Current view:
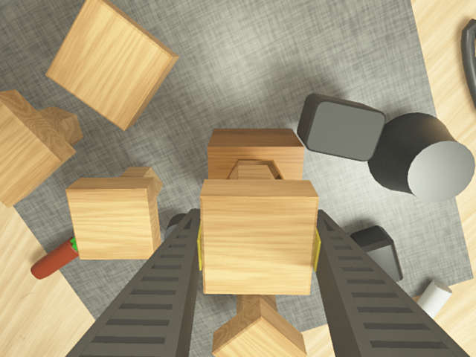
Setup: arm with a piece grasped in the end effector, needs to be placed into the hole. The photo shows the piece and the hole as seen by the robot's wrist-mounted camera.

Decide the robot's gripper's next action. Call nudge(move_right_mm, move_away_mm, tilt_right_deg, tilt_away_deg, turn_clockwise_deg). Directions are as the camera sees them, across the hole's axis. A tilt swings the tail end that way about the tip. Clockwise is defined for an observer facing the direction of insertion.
nudge(1.4, 0.6, 0, 0, 0)
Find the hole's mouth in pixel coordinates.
(254, 187)
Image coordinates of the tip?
(252, 188)
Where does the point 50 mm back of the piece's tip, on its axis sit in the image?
(256, 235)
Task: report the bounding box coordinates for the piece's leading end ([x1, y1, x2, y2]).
[226, 165, 278, 209]
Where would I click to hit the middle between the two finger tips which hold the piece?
(256, 223)
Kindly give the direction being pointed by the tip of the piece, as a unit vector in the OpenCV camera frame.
[0.03, -0.36, 0.93]
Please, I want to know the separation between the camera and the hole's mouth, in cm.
18.3 cm
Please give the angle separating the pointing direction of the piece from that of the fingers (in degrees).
10°
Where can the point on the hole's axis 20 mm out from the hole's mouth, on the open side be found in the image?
(256, 202)
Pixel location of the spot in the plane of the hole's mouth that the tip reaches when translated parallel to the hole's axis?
(252, 186)
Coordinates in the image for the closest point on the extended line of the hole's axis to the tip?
(255, 188)
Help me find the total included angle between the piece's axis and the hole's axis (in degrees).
0°
